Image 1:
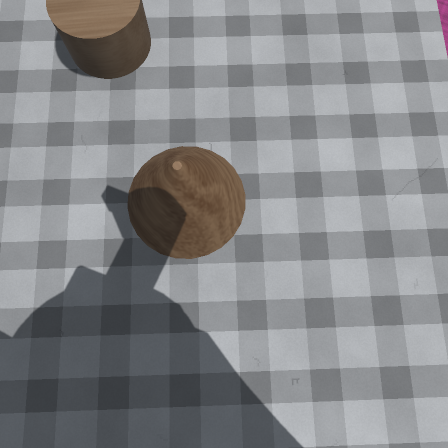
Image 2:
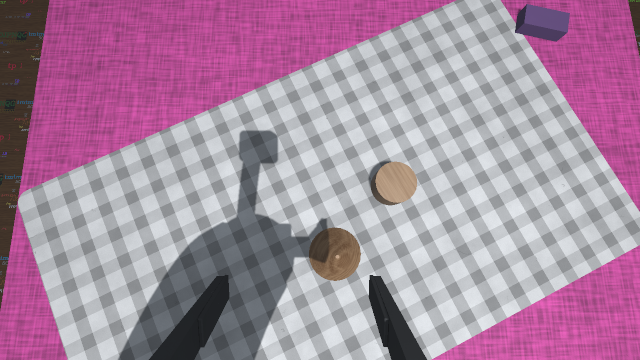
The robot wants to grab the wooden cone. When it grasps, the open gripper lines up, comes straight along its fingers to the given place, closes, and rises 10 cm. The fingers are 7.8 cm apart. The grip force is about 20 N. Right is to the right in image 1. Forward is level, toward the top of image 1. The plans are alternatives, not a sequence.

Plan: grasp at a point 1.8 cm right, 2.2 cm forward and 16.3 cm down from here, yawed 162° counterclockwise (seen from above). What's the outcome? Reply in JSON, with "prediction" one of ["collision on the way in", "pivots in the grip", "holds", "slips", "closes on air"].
{"prediction": "slips"}

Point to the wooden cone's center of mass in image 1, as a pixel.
[184, 192]

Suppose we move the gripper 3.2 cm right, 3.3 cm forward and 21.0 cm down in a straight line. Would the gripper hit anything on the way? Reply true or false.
true
